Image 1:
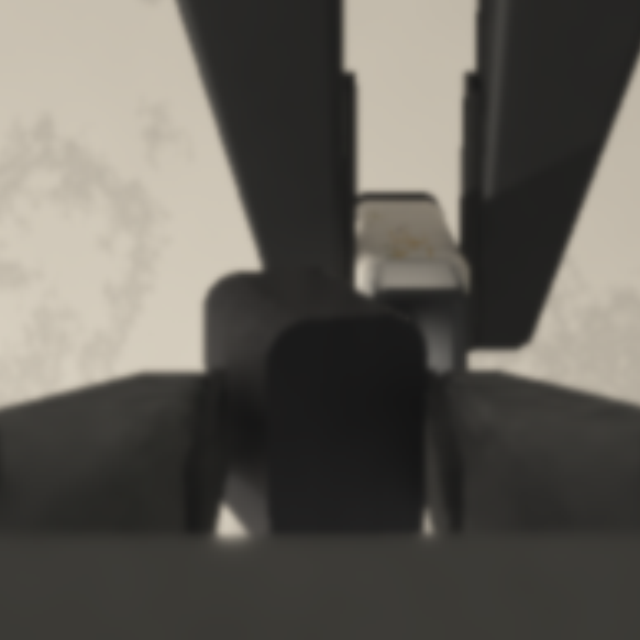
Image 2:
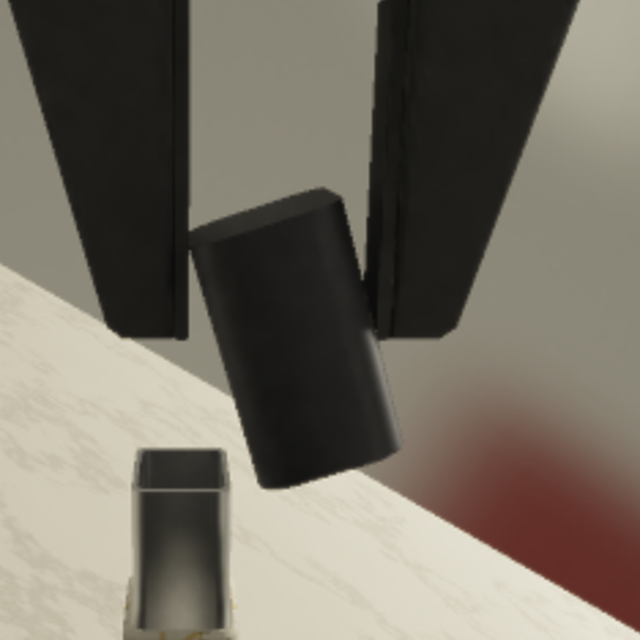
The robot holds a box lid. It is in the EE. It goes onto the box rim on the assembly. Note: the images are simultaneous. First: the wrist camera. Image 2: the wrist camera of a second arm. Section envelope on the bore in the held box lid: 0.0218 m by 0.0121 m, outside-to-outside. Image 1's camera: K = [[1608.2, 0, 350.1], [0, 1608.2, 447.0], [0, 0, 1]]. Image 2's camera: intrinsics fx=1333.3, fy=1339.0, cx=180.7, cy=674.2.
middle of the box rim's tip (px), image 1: (419, 380)
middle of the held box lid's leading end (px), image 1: (274, 386)
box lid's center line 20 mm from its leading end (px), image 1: (332, 436)
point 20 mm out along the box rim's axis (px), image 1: (431, 433)
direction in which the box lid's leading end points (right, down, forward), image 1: [-0.31, -0.27, 0.91]
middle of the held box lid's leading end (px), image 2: (322, 446)
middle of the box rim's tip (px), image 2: (181, 468)
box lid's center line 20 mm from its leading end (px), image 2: (273, 263)
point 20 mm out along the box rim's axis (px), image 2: (181, 278)
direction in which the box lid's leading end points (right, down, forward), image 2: [0.30, 0.88, 0.37]
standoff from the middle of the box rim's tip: 2.4 mm
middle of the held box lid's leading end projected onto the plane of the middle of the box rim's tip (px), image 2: (321, 468)
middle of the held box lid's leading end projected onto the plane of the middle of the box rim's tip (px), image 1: (275, 380)
